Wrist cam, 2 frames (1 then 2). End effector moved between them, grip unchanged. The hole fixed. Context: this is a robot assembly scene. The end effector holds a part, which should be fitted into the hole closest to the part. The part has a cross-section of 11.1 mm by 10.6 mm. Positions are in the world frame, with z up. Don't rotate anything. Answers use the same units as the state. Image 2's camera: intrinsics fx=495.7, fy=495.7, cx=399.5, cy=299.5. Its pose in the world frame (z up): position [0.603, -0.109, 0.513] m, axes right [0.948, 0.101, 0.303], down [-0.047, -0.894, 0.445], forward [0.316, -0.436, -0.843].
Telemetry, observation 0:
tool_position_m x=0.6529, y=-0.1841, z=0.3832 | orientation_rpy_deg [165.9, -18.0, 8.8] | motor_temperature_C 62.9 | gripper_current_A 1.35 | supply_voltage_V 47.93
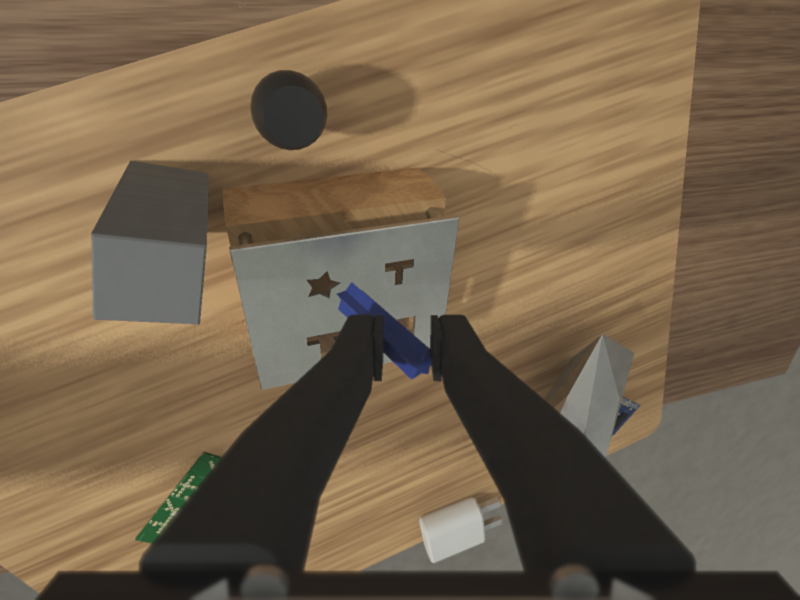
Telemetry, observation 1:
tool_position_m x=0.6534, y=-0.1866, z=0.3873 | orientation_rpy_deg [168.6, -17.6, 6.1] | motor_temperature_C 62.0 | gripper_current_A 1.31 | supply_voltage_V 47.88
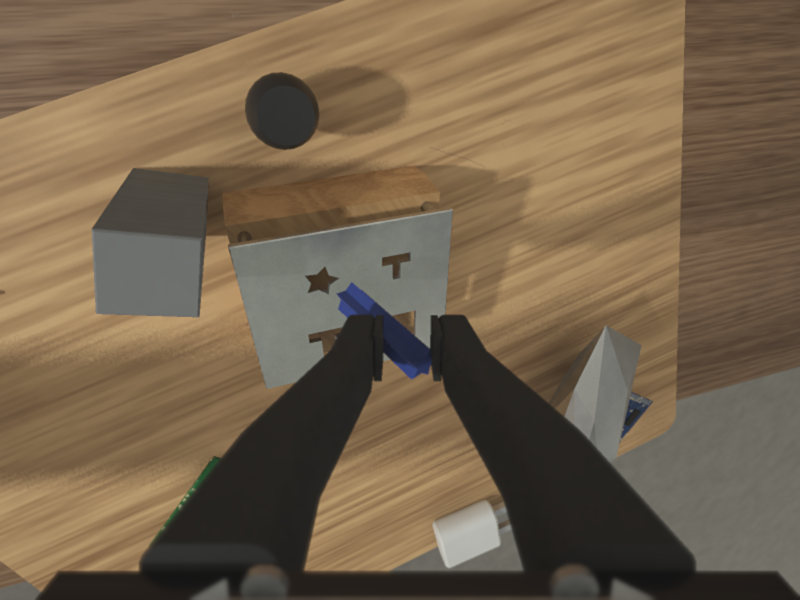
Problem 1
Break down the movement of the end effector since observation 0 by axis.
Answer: x=0.0005, y=-0.0025, z=0.0041
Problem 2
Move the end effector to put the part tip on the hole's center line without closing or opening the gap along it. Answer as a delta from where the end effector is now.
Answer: x=-0.0052, y=-0.0076, z=-0.0013
